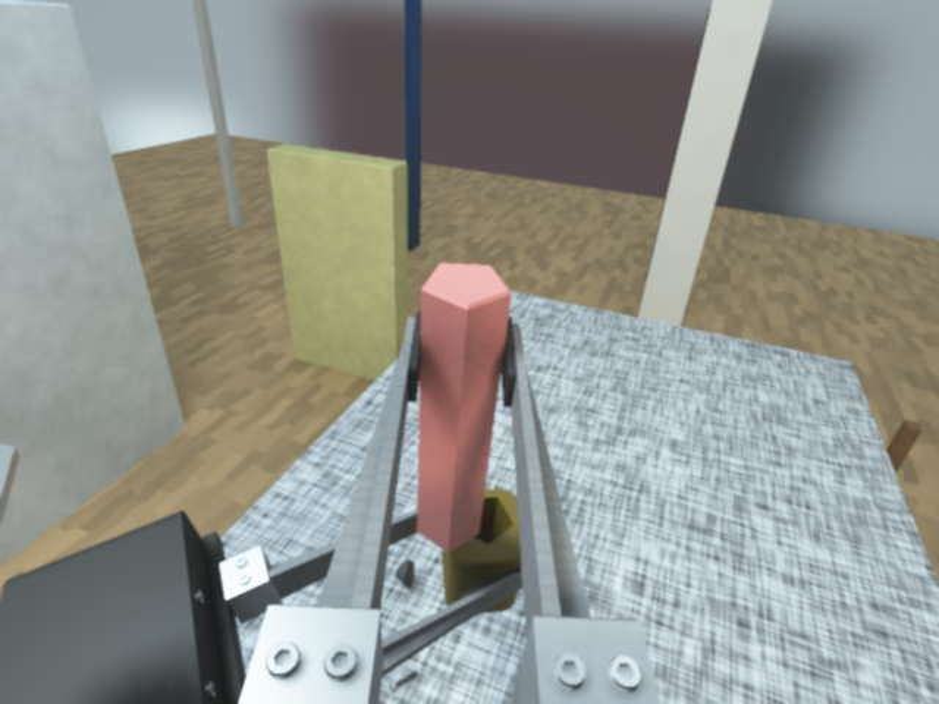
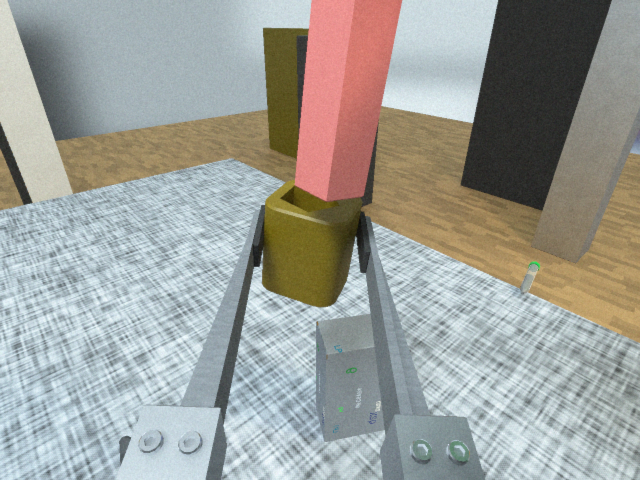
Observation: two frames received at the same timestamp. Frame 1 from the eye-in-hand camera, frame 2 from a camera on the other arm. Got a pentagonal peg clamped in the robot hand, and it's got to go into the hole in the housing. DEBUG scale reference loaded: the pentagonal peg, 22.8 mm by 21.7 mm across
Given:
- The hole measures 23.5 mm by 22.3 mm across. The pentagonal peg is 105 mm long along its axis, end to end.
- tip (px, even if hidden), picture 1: [448, 525]
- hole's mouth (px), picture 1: [484, 517]
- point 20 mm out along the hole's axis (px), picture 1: [488, 486]
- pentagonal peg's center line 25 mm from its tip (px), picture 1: [451, 482]
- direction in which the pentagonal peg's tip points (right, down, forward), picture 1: [-0.07, 0.79, 0.61]
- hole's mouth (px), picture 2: [310, 197]
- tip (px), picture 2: [329, 188]
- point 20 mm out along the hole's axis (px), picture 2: [315, 149]
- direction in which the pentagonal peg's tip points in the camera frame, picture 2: [-0.12, 0.84, 0.52]
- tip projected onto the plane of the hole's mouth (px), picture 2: [324, 223]
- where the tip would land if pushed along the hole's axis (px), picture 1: [446, 546]
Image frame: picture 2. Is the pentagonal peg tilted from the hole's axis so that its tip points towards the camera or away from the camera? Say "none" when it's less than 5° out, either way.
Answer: none
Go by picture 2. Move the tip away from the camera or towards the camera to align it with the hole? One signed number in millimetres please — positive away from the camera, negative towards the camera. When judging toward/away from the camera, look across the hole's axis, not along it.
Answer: 19
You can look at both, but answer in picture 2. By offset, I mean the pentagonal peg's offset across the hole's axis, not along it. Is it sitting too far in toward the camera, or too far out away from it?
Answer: Too far in toward the camera
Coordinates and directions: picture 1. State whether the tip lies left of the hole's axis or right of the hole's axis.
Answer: left
